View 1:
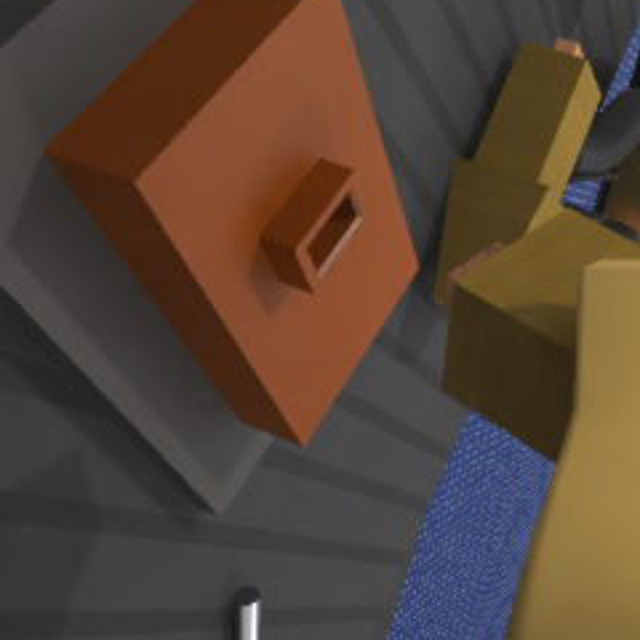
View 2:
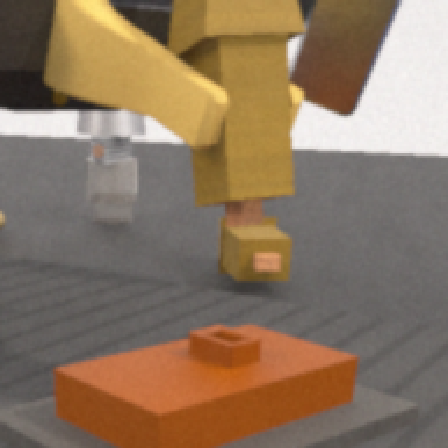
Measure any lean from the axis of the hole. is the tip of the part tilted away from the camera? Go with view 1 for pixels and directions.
yes

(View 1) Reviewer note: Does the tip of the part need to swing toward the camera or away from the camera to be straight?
The tip needs to swing 7.1° toward the camera.

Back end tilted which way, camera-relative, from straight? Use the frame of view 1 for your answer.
Toward the camera.

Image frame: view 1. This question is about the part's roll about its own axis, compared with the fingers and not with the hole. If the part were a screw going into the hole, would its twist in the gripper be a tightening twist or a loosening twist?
It would be a tightening twist of 25.0 degrees.

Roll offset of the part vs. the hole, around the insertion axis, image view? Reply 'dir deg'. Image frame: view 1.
cw 21.7

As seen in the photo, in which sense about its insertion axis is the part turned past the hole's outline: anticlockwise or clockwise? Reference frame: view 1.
clockwise

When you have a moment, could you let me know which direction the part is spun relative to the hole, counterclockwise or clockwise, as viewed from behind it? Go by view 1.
Clockwise

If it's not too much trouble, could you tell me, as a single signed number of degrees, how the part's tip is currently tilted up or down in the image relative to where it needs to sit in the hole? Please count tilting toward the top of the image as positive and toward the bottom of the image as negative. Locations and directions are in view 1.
+10.1°

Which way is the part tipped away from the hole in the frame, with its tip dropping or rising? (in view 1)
rising

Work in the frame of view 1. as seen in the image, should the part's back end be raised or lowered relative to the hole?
it should be raised.

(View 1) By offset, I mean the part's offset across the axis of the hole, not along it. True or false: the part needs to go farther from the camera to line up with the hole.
True
